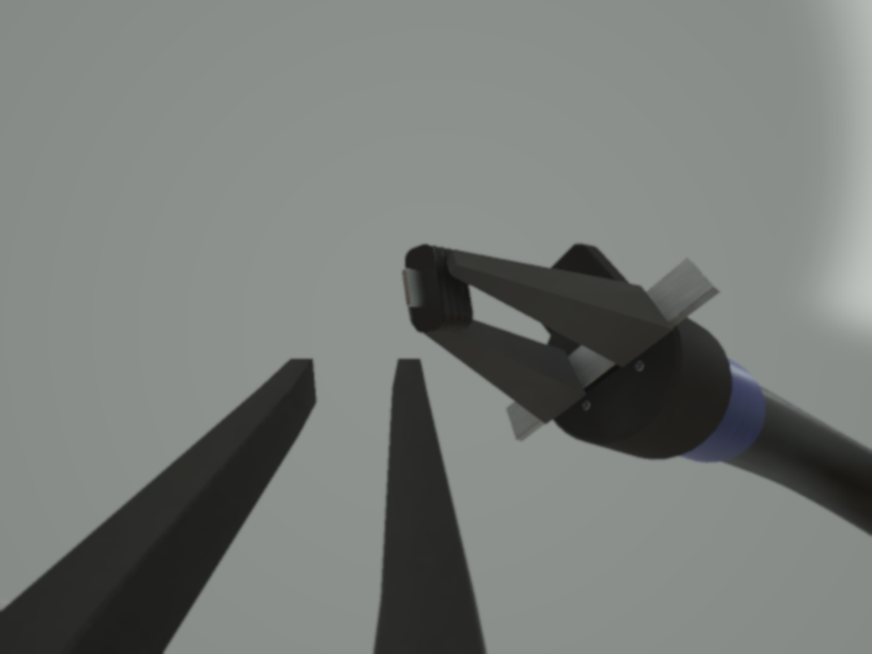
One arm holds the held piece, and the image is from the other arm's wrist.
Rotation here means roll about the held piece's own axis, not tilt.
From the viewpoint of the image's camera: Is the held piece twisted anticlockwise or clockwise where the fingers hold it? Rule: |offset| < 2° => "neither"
Clockwise
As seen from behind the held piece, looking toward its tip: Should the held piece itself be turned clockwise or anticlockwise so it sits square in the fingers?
Clockwise
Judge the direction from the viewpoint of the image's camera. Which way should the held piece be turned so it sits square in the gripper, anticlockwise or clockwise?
Anticlockwise
